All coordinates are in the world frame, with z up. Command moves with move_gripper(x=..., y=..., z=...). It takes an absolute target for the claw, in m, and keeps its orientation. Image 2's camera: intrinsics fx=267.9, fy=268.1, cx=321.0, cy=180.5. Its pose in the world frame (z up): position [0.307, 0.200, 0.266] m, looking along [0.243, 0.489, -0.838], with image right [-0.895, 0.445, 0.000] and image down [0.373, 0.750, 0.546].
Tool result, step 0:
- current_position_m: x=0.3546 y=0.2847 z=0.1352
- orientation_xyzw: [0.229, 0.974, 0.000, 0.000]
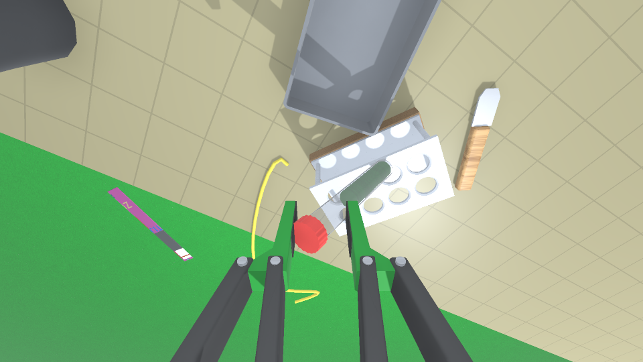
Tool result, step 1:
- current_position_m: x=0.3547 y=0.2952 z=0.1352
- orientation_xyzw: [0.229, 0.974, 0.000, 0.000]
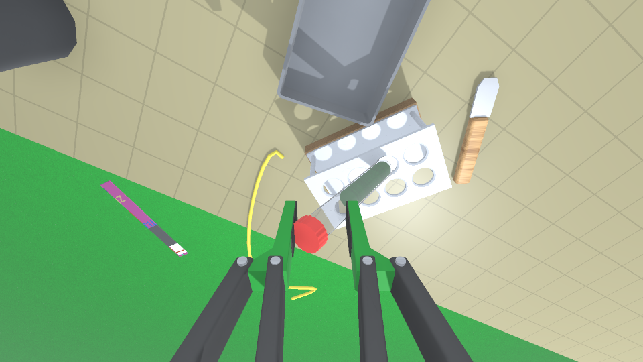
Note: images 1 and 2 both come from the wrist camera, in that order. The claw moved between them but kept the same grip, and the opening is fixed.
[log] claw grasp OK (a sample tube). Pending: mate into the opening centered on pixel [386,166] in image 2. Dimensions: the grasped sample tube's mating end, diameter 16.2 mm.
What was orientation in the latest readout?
[0.229, 0.974, 0.000, 0.000]
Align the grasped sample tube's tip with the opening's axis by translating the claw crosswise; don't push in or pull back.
move_gripper(x=0.3520, y=0.2976, z=0.1352)
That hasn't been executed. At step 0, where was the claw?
x=0.3546 y=0.2847 z=0.1352
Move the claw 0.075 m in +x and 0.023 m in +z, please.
move_gripper(x=0.4297, y=0.2952, z=0.1582)
